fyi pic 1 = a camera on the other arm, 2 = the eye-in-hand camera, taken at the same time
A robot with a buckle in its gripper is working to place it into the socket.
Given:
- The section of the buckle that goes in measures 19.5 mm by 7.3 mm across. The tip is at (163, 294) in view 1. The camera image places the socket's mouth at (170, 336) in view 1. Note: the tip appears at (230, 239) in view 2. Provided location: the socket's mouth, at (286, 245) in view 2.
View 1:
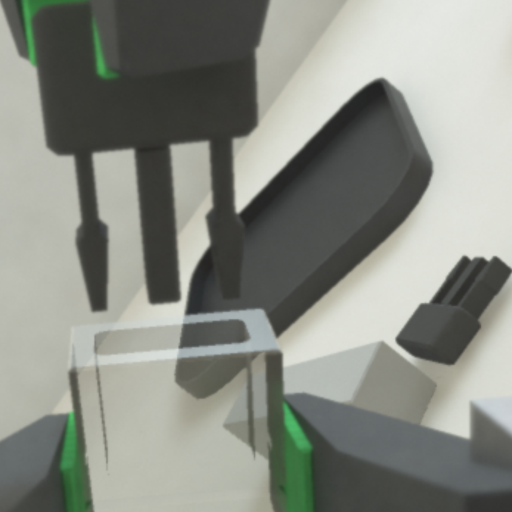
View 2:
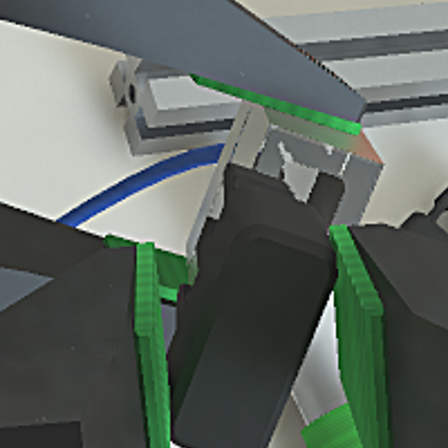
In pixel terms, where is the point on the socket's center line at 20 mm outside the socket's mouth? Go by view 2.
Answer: (303, 301)

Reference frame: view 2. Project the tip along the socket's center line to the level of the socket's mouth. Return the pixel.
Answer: (226, 217)

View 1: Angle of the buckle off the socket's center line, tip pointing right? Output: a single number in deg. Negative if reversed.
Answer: 0

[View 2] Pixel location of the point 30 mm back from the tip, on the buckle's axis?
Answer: (247, 334)

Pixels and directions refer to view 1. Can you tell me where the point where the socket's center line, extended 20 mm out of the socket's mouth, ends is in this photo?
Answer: (159, 190)

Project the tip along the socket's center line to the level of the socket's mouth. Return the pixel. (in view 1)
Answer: (168, 362)

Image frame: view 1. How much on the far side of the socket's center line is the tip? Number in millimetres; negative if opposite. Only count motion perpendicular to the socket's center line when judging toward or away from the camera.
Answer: -8.2

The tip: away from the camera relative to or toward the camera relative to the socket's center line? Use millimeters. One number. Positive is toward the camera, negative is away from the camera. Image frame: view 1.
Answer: 8.2

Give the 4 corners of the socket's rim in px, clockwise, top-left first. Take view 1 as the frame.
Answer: (94, 331), (243, 318), (252, 342), (93, 356)

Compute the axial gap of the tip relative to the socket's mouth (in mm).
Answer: 9.1 mm

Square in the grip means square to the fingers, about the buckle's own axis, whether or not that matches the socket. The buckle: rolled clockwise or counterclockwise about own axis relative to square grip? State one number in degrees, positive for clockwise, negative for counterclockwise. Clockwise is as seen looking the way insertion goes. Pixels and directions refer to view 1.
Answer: 25

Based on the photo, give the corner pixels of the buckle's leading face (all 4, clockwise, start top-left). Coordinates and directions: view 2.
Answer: (227, 160), (287, 181), (233, 316), (175, 296)

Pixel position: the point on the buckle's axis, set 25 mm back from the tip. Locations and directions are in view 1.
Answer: (146, 84)
